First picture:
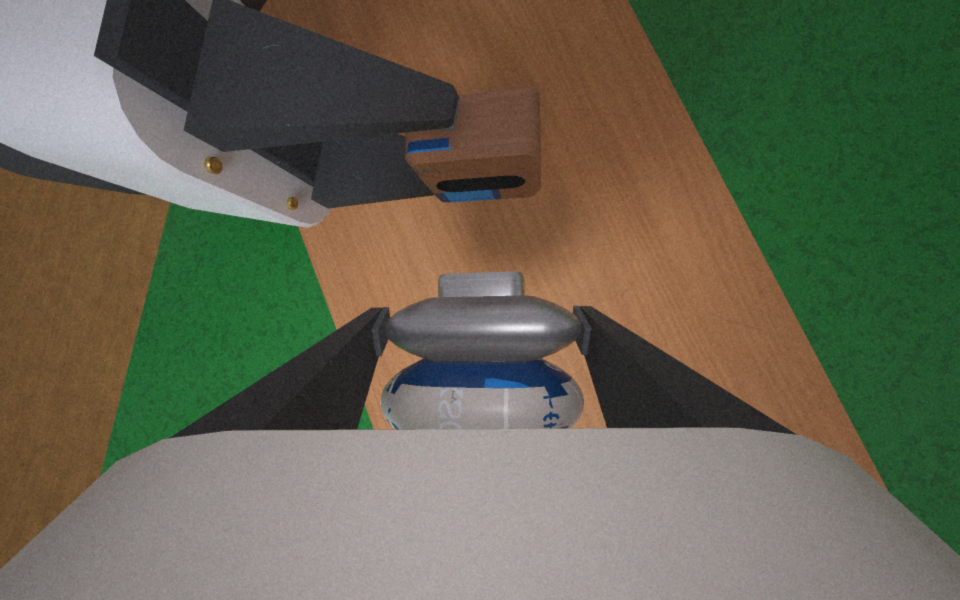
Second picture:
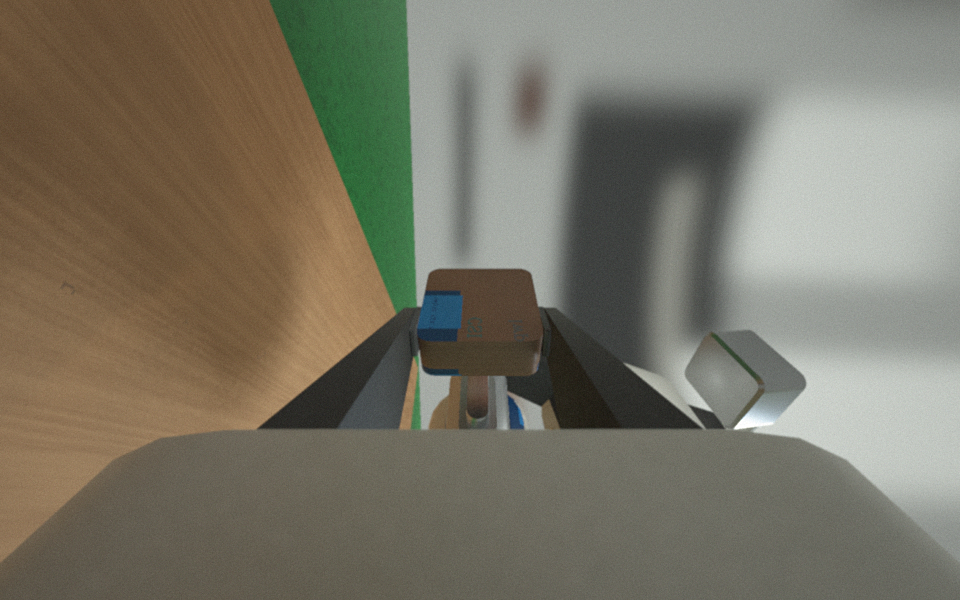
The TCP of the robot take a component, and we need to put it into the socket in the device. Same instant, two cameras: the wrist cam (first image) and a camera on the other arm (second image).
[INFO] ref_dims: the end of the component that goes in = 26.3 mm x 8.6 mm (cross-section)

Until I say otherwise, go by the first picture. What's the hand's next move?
It's lined up and straight, so slide it straight in.
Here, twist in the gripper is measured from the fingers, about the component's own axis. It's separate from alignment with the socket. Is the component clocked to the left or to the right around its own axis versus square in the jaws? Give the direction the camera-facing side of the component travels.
Left
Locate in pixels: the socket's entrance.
(480, 184)
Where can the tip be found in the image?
(480, 274)
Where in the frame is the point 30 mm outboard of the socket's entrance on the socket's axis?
(480, 280)
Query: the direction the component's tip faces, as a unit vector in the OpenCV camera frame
[-0.01, -1.00, 0.07]
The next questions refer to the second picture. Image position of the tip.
(477, 390)
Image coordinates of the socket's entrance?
(476, 338)
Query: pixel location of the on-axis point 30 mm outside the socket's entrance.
(476, 393)
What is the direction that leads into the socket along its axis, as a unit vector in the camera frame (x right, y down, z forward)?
[0.00, -0.79, -0.61]
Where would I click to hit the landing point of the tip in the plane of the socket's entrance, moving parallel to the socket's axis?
(477, 338)
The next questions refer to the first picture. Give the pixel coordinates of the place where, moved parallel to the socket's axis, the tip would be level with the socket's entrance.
(480, 183)
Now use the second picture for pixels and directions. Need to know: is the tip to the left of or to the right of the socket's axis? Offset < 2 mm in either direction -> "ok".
ok
